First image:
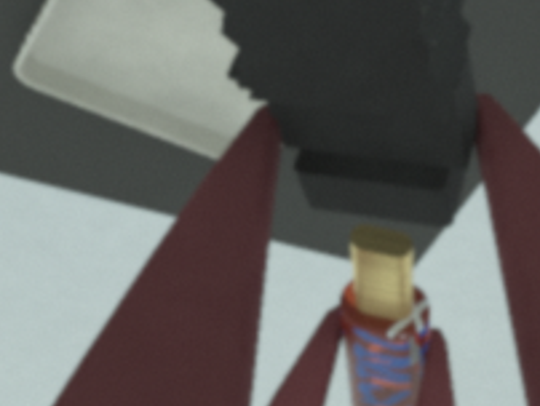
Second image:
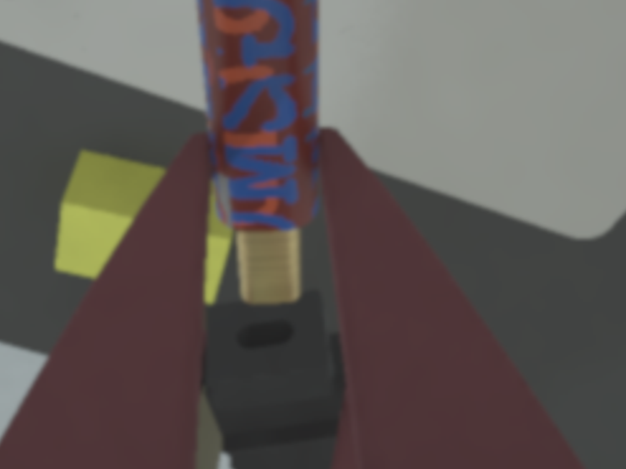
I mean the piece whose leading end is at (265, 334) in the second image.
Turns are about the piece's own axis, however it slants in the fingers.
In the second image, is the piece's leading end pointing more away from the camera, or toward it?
toward
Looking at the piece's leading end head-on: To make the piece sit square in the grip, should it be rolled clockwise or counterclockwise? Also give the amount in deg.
17° clockwise
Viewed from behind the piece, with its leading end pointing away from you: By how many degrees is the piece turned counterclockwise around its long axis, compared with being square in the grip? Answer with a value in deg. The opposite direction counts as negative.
-17
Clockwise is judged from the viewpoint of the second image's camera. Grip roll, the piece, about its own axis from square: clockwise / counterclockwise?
counterclockwise
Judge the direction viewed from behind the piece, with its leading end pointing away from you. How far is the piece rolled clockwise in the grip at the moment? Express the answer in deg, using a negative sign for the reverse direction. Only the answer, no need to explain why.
17
